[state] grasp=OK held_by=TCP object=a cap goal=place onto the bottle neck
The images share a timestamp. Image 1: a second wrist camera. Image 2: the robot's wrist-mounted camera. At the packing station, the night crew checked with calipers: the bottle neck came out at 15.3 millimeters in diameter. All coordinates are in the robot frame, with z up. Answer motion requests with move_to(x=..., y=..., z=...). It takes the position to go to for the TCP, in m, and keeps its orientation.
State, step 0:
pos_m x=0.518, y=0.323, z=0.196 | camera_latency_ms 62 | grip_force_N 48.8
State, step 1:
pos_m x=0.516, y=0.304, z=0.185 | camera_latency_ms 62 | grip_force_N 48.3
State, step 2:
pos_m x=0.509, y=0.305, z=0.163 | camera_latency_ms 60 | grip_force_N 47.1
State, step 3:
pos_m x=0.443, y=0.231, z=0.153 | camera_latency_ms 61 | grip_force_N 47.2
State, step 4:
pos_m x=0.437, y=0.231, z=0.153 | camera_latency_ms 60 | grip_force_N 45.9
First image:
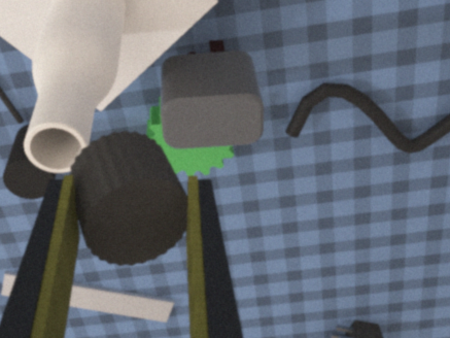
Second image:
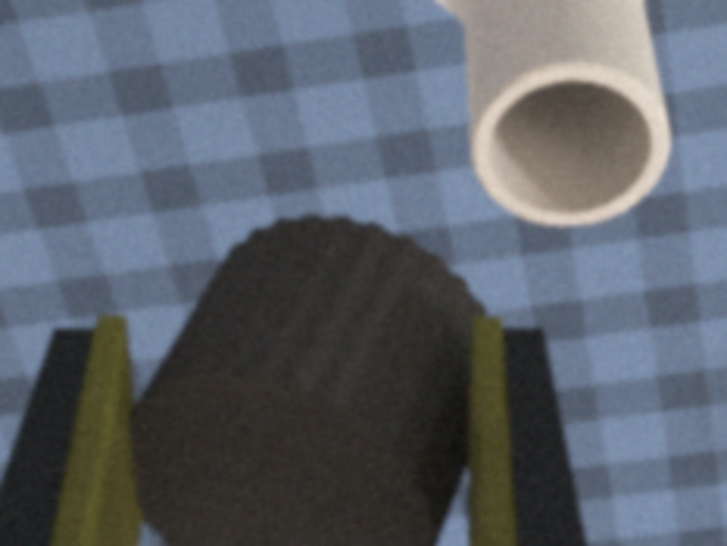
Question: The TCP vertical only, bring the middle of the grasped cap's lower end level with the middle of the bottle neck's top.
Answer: move_to(x=0.437, y=0.231, z=0.137)
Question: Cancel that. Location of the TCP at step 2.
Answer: x=0.509, y=0.305, z=0.163
